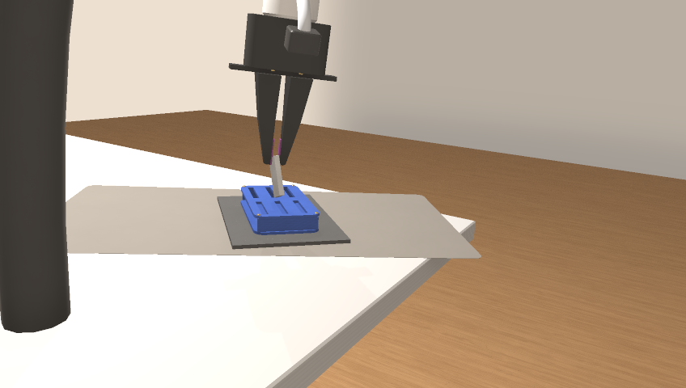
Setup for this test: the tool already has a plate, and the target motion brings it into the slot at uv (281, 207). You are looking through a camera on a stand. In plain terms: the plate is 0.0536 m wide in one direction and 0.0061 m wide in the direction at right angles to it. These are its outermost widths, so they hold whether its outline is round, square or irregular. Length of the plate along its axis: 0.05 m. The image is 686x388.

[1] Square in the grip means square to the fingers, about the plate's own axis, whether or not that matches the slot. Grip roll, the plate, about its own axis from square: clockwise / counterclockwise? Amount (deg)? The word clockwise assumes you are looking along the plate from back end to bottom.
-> Clockwise, 5°
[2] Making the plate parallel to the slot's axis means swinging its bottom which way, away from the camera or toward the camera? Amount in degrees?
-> Away, 18°
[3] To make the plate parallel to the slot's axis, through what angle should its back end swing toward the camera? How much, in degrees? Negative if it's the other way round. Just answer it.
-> 18
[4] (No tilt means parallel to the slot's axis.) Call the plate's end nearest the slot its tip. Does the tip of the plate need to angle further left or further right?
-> Further left
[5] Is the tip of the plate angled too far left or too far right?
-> Too far right
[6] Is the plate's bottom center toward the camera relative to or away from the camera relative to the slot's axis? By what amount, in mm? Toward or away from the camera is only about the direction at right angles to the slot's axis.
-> Hard to tell from this view: somewhere between 5.0 mm toward and 14.0 mm away. A closer look or another angle would help.
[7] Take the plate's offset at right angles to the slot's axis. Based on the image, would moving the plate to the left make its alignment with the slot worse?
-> Yes
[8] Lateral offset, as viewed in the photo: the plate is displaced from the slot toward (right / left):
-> Left
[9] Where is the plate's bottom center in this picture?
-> [279, 196]
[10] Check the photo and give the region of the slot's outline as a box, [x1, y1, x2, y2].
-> [274, 201, 288, 213]
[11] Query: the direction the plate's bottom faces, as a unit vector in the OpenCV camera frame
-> [0.14, 0.99, -0.02]
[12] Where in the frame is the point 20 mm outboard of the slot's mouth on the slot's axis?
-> [281, 191]
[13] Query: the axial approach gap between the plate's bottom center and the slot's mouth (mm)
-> 10.8 mm
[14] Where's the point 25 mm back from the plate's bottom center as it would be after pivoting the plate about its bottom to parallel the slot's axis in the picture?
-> [279, 177]
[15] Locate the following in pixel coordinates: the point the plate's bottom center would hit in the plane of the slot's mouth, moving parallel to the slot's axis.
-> [278, 204]
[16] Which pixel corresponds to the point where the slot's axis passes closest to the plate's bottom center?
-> [281, 199]
